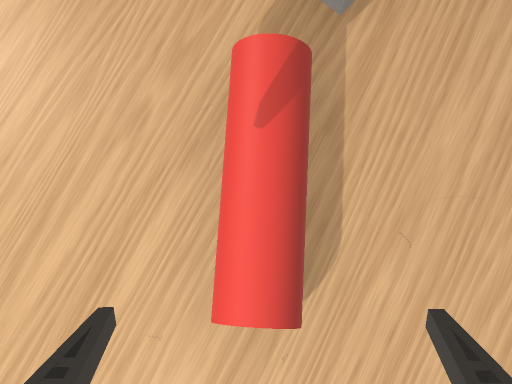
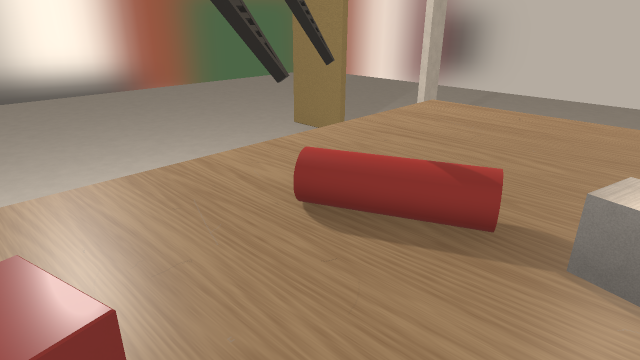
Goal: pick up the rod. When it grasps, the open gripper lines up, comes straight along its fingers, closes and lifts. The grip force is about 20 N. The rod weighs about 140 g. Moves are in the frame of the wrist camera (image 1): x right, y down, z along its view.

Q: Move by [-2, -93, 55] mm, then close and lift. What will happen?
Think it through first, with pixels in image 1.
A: Open fingertips: [151, 49] and [371, 47]
Their height above the table: 58 mm
Way in: clear.
Between the pads: nothing. They close 21 mm short of it.
Answer: The fingers miss it, and close on air.

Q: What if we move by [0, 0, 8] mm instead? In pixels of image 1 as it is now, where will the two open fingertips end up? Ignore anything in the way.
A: [123, 308] and [416, 310]

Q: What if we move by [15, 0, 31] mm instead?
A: [184, 292] and [436, 293]

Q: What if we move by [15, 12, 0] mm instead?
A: [169, 358] and [482, 361]

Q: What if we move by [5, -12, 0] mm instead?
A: [133, 274] and [445, 275]
